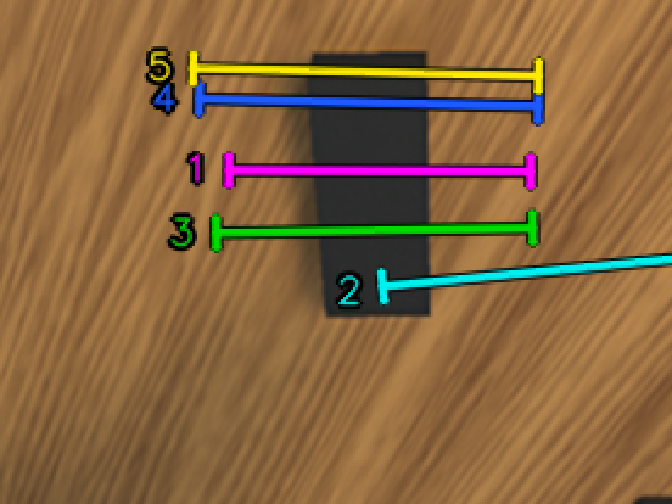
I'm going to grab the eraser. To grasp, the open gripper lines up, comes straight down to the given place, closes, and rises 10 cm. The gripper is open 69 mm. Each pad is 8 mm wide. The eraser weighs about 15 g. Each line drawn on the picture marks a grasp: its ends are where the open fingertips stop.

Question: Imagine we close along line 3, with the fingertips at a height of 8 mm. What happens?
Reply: It's held firmly, and lifts cleanly.
